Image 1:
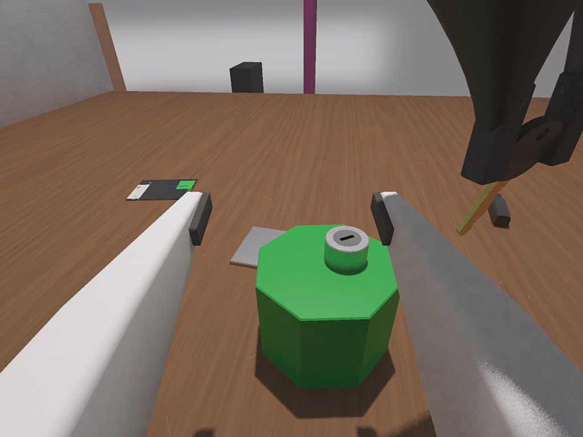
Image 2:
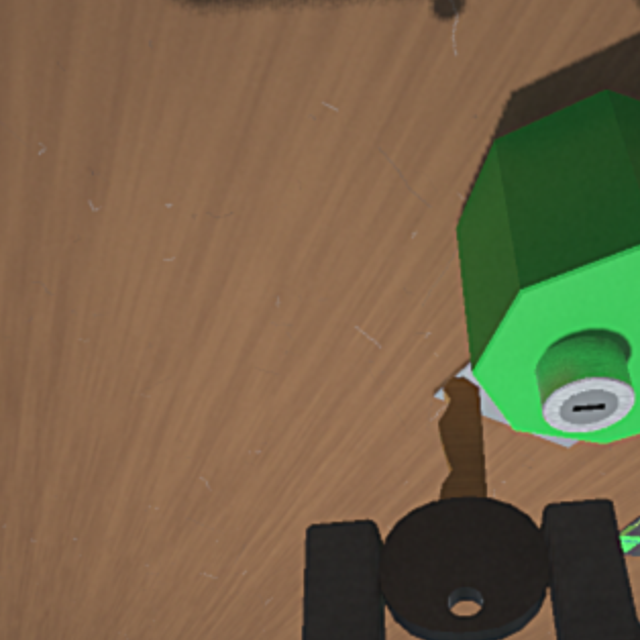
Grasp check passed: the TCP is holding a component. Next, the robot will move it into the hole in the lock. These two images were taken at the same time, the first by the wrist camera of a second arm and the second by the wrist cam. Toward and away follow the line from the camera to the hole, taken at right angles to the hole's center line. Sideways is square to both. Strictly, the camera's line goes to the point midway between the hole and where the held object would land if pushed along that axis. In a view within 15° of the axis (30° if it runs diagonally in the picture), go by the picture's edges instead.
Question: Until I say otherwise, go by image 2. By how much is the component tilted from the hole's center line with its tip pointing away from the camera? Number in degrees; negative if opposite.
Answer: 15

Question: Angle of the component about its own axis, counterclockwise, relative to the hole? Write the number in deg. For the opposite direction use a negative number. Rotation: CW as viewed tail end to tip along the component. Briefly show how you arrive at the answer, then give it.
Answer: Across its tip, its midline runs from [451, 381] to [464, 380]
Matched to the hole, that would run from [451, 381] to [464, 380]
So it's rolled about 0°
Answer: 0

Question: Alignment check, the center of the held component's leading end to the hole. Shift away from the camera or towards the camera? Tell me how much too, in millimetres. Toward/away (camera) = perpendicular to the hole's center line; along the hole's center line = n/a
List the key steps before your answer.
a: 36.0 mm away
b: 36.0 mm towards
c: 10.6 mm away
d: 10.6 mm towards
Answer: Image 2: tip at [458, 381], hole at [588, 407]
Image 1: tip at [460, 233], hole at [347, 237]
Let g be the gap along the axis, d the offset away from image 2's camera, and s the offset to the right in image 2
s ≈ -22.7 mm
In image 2 it looks -8.6 mm out along the axis: 0.83 g + 0.56 d + 0.05 s = -8.6
In image 1 it looks 41.4 mm across the axis (right is positive): -0.69 d - 0.73 s = 41.4
Solving: g = 15.3 mm, d = -36.0 mm
Answer: a
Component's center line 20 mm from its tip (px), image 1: [490, 193]
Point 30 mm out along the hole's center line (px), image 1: [352, 177]
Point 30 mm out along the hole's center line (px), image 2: [616, 535]
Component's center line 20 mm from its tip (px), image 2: [461, 468]
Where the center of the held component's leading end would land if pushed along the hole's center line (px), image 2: [451, 311]
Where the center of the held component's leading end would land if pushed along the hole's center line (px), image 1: [450, 264]
